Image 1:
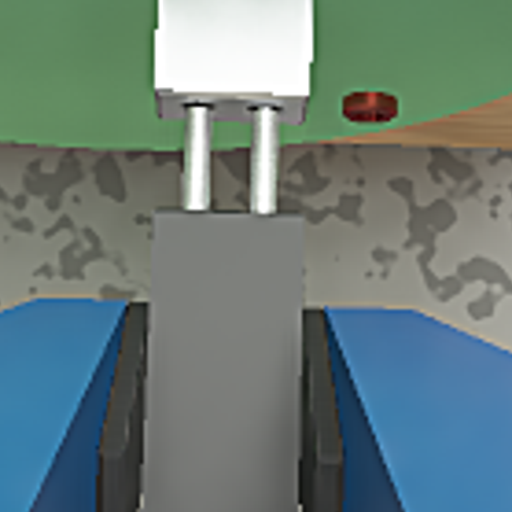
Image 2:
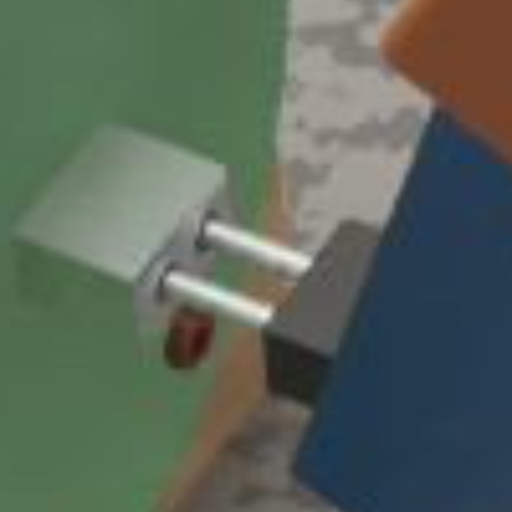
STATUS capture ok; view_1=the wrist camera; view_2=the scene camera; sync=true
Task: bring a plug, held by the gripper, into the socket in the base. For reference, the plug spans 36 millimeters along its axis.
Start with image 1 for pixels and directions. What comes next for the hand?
It's lined up and straight, so guide it straight in.
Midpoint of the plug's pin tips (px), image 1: (232, 112)
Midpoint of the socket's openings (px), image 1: (231, 110)
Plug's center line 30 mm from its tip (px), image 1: (219, 504)
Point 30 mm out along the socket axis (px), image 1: (216, 502)
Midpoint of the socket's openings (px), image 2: (187, 259)
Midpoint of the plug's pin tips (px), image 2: (190, 258)
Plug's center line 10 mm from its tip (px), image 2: (323, 309)
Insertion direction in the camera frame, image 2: [-0.90, -0.36, 0.26]
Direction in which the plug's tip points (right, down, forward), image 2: [-0.90, -0.36, 0.26]
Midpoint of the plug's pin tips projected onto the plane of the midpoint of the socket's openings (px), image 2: (188, 257)
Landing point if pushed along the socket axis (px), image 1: (232, 110)
